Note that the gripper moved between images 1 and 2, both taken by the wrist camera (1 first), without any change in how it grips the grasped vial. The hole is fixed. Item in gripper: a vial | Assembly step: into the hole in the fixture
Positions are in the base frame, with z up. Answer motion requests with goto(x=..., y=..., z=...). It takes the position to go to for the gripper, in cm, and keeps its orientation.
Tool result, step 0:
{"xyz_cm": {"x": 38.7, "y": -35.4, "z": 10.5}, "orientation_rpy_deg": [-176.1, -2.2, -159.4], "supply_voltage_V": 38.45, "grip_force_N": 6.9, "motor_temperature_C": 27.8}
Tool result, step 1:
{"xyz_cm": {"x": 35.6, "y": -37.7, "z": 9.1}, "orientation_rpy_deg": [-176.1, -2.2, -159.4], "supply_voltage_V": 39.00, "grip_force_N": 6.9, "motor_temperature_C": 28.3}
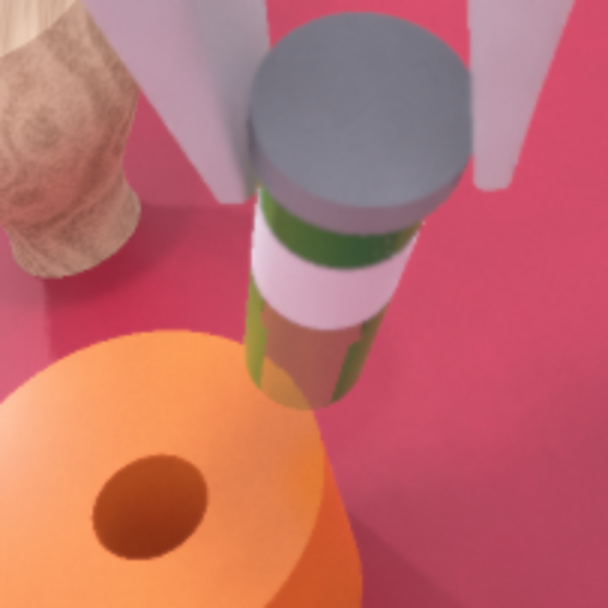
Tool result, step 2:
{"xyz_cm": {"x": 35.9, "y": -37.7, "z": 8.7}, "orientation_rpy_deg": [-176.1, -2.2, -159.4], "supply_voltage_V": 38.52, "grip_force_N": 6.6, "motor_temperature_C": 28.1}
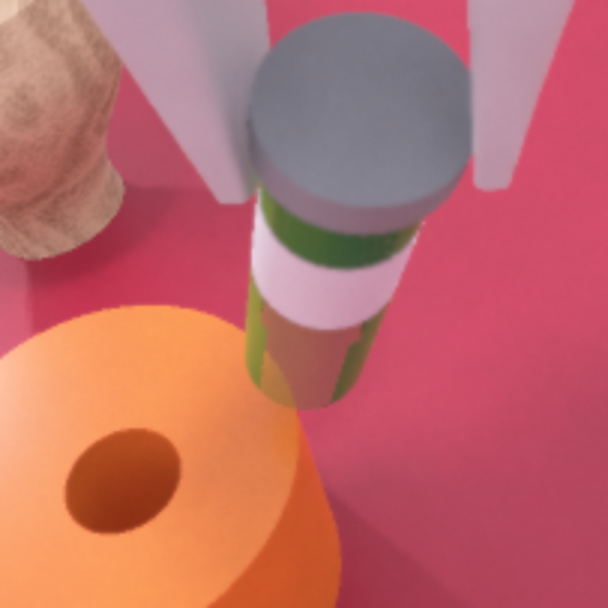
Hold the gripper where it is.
goto(x=35.9, y=-37.7, z=8.7)
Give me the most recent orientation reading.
[-176.1, -2.2, -159.4]
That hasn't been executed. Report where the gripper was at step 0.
{"x": 38.7, "y": -35.4, "z": 10.5}
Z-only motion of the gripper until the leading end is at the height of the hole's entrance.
goto(x=35.9, y=-37.7, z=8.1)
